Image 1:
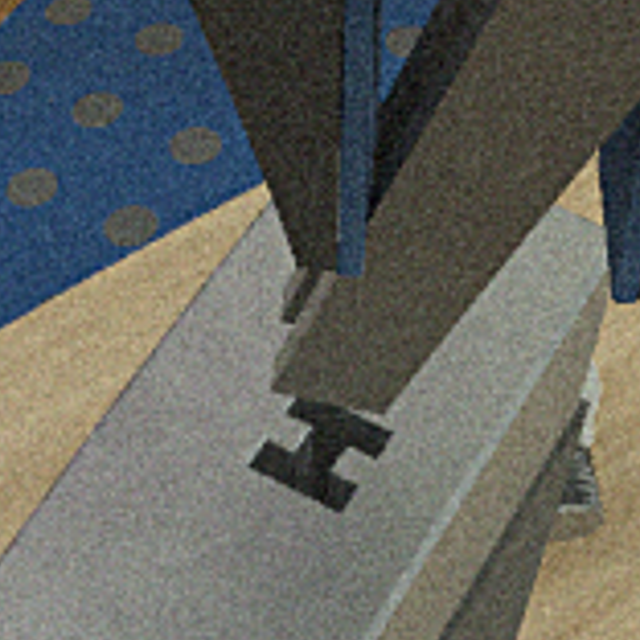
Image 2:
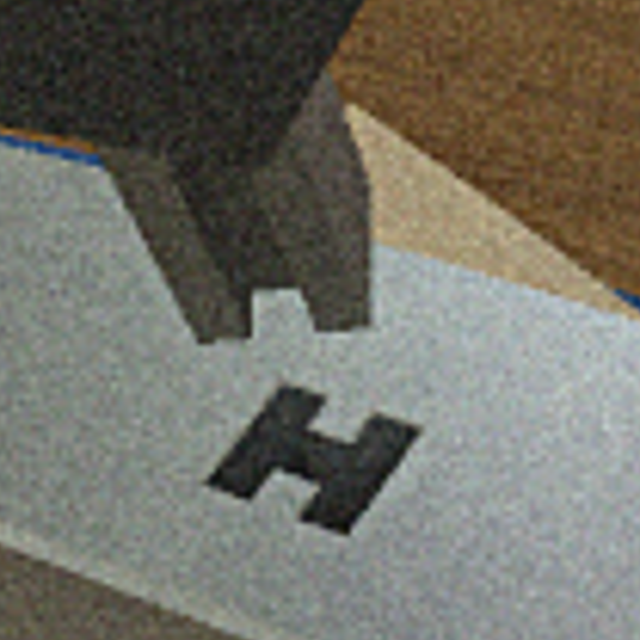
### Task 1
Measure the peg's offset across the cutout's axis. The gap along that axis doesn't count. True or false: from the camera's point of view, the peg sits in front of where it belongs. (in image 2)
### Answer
True

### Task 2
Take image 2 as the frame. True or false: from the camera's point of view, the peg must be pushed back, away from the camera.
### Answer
True

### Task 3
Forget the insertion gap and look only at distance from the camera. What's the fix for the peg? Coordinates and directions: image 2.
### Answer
Move it away from the camera.

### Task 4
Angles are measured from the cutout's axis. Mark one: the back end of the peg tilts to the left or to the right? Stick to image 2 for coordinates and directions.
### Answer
left

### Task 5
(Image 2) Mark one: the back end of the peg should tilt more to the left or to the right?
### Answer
right

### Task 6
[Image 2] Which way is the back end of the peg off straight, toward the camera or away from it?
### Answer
Toward the camera, by 15.2°.

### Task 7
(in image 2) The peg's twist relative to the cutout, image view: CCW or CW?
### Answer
CCW
